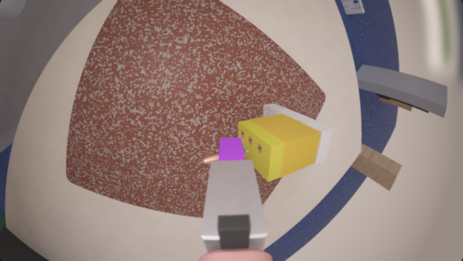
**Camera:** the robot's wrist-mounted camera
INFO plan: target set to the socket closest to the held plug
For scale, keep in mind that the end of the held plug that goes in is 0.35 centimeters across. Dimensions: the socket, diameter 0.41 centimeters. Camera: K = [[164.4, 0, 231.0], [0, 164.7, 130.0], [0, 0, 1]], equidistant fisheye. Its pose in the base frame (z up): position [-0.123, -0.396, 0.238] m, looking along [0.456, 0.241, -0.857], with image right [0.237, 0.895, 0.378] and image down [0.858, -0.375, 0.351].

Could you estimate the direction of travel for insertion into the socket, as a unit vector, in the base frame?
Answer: [0.22, 0.98, 0.00]

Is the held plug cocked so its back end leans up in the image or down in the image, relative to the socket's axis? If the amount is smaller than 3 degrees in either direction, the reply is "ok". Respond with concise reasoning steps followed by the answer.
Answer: Tip at (248, 150)
30 mm back along its center line: (221, 157)
If it were straight, that would be at (221, 157)
The difference has a component of 0.1 px down in the image
At about 1.02 px/mm, that's 0.1 / 1.02 = 0.1 mm
Its back end leans asin(0.1 / 30) = 0° that way
So: ok

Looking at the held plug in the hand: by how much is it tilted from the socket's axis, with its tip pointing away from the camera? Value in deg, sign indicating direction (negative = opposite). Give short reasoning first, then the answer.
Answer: If it were straight, the held plug would be seen about 66° from end-on
It's seen about 65° from end-on
Its back end leans 66 - 65 = 1° towards the camera, so its tip points away from the camera
So: 1

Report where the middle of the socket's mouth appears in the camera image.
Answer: (259, 148)

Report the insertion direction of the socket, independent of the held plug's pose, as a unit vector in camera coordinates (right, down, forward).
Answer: [0.93, -0.18, 0.34]

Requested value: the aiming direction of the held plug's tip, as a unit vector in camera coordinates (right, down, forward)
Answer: [0.92, -0.18, 0.35]

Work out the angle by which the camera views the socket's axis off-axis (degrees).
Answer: 62 degrees

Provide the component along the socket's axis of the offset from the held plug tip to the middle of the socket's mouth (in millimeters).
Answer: 11.7 mm

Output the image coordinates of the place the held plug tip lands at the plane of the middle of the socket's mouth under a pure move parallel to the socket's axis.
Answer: (258, 147)
